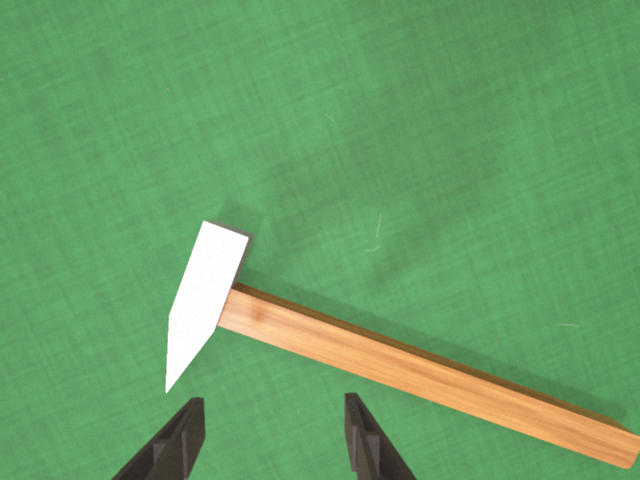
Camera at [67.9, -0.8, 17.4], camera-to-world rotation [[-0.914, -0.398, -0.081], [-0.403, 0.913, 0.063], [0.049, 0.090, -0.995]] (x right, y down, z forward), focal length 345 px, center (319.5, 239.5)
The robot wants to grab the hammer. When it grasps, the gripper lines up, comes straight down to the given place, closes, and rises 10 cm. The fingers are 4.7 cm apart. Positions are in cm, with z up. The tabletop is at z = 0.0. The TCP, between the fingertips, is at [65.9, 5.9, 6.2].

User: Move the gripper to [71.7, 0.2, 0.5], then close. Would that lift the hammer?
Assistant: No.
